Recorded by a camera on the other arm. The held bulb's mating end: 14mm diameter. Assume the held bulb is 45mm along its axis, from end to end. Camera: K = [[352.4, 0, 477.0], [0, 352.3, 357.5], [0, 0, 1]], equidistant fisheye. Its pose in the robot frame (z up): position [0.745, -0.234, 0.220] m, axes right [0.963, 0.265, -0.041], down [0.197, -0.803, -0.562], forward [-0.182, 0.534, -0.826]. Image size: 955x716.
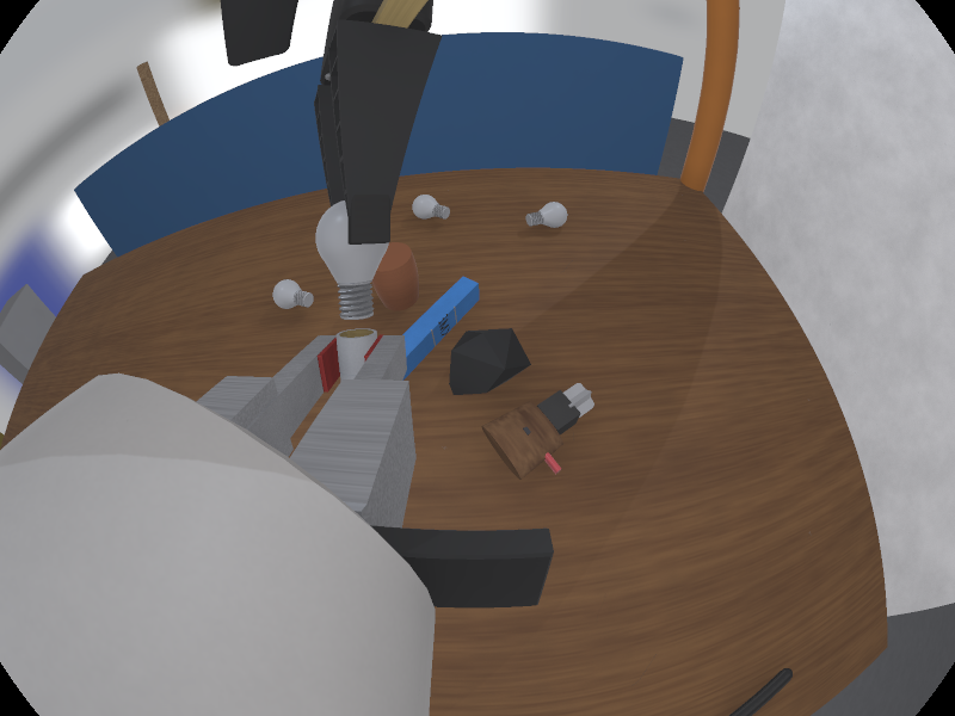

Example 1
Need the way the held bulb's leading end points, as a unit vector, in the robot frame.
[0.11, -0.57, -0.81]

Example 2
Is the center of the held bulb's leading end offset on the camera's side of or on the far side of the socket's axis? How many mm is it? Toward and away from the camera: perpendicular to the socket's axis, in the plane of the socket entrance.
Hard to tell from this view: somewhere between 8.0 mm to the camera's side and 2.0 mm to the far side. A closer look or another angle would help.

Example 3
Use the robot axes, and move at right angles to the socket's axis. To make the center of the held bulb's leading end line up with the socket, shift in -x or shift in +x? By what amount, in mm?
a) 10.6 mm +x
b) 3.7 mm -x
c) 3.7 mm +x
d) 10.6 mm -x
b

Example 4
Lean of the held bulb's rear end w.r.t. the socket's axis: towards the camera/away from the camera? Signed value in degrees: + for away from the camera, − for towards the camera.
-3

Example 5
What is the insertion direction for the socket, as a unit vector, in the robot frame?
[0.12, -0.61, -0.78]

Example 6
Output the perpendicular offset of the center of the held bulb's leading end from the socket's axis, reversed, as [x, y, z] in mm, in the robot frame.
[-3.7, 3.1, -3.0]

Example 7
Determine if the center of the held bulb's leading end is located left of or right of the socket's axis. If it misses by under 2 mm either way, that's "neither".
neither

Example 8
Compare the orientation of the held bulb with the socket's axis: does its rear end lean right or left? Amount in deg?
Left, 1°

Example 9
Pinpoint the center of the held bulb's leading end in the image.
(357, 316)

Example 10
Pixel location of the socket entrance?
(356, 333)

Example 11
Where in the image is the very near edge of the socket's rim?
(356, 337)

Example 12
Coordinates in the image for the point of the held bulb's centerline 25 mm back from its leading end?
(353, 251)

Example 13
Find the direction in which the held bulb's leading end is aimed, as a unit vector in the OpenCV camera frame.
[-0.01, 0.94, 0.34]

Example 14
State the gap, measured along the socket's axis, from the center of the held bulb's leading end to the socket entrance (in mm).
8.1 mm

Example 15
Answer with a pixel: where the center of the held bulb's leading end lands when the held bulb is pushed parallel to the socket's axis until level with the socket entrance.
(358, 336)
